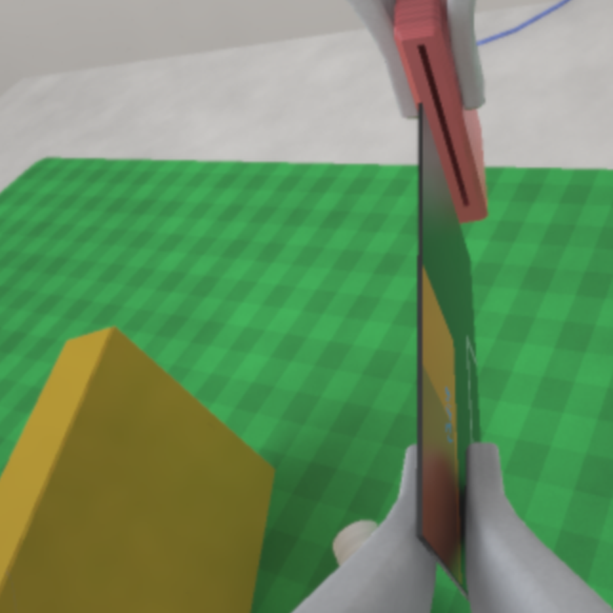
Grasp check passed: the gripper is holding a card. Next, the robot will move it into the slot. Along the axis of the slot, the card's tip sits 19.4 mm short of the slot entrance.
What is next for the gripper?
It's lined up and straight, so guide it straight in.
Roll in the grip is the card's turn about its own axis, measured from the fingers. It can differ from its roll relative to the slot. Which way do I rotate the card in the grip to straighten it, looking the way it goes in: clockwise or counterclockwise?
clockwise
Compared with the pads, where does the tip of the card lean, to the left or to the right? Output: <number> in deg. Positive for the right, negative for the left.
-2
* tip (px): [447, 190]
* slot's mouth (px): [446, 134]
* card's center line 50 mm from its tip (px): [453, 382]
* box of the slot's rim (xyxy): [417, 46, 469, 205]
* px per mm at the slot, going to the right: 4.0
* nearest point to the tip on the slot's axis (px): [448, 190]
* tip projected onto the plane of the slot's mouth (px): [445, 134]
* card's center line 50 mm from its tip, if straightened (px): [453, 382]
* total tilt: 0 deg
